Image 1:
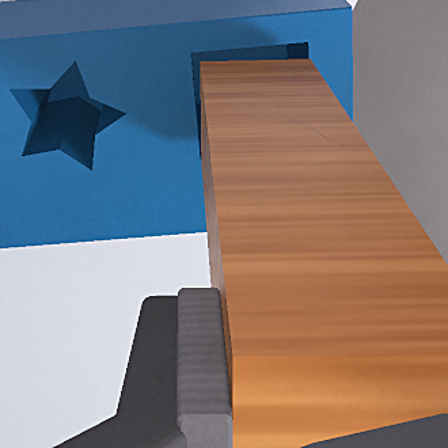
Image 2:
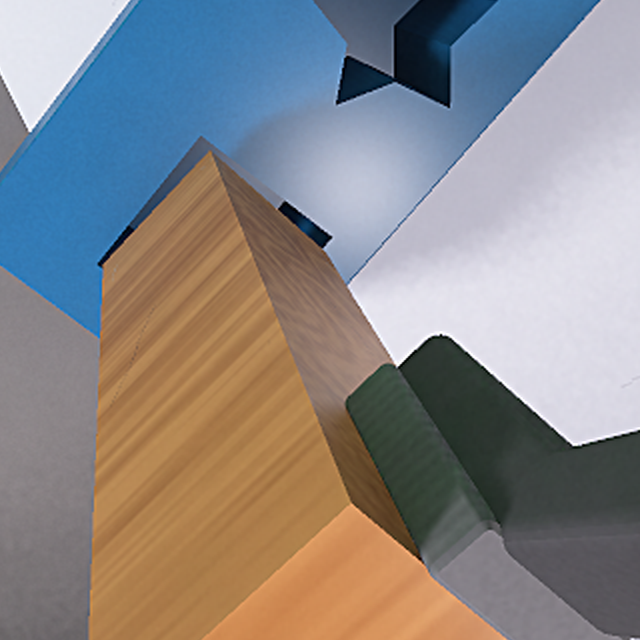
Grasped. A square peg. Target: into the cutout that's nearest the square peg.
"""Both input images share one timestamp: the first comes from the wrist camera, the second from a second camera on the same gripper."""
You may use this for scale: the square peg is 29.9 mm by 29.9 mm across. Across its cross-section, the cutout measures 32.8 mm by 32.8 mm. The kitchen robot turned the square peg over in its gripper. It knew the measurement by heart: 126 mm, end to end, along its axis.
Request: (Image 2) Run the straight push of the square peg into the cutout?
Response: No. Twist the square peg 4 deg counterclockwise, as seen from its tail end. Then push it straight in.
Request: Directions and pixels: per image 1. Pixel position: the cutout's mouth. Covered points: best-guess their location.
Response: x=252, y=102
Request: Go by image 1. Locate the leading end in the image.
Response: x=254, y=112
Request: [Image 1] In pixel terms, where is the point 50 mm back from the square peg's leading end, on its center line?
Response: x=277, y=188
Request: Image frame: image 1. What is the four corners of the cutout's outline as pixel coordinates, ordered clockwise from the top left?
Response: x=190, y=52, x=308, y=41, x=311, y=149, x=200, y=159
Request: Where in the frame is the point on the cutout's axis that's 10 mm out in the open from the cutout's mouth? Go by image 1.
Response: x=256, y=114
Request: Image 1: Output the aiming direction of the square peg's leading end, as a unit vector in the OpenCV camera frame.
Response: [0.01, -0.33, 0.94]
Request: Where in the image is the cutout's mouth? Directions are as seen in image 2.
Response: x=213, y=250
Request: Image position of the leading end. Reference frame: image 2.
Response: x=213, y=258
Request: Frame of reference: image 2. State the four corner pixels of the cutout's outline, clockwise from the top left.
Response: x=200, y=135, x=332, y=237, x=225, y=360, x=96, y=264
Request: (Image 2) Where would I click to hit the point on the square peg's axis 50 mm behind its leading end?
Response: x=243, y=362
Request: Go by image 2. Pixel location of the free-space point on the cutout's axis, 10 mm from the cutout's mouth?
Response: x=216, y=265
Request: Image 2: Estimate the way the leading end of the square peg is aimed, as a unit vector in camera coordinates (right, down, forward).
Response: [0.04, -0.28, 0.96]
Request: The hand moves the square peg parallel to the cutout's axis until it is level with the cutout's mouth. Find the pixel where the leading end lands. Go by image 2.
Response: x=211, y=248
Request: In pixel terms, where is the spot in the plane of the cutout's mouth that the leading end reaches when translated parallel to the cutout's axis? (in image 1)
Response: x=252, y=104
